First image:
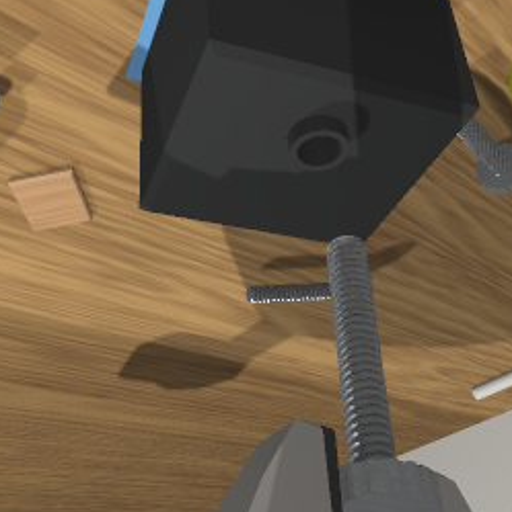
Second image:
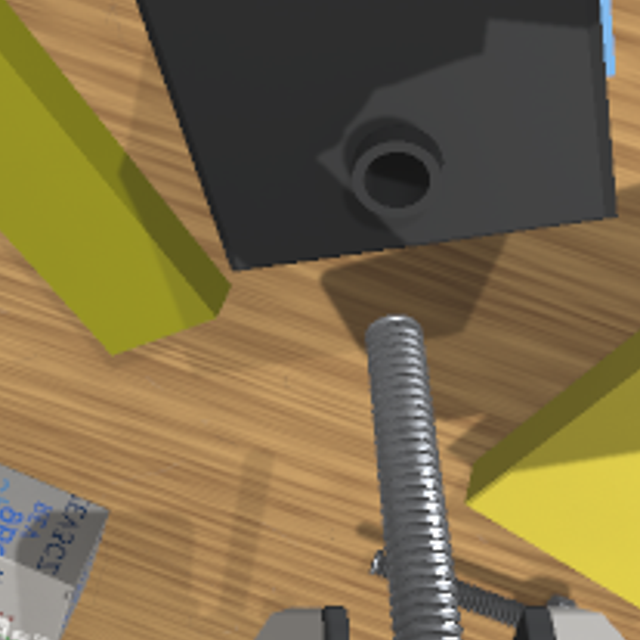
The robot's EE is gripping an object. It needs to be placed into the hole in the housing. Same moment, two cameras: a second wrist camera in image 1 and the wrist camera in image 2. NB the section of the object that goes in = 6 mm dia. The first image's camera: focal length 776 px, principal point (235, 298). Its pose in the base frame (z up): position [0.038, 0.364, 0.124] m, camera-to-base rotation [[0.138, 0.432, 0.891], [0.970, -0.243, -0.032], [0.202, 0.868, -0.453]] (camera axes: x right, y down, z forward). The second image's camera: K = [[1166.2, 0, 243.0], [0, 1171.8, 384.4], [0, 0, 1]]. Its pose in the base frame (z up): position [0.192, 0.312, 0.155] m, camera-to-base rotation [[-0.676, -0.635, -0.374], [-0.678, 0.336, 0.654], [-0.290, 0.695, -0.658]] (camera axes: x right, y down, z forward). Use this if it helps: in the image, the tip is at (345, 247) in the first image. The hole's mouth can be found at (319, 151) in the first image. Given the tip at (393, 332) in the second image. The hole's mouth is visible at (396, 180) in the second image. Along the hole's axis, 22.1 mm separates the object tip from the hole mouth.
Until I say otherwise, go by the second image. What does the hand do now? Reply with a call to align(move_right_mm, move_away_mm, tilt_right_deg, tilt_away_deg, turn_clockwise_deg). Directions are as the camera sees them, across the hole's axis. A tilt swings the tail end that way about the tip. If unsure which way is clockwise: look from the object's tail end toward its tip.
align(-0.8, -3.5, -8, -6, 0)
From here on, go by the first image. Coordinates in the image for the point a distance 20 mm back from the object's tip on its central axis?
(359, 355)
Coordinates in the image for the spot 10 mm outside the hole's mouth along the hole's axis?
(325, 198)
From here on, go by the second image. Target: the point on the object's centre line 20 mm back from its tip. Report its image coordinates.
(411, 495)
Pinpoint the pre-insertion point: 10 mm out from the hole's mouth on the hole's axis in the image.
(392, 233)
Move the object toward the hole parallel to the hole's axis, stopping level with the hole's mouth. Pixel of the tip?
(402, 206)
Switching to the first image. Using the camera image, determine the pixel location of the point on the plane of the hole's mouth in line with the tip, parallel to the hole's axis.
(329, 137)
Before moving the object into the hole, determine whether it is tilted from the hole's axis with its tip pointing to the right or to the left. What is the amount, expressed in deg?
1° right
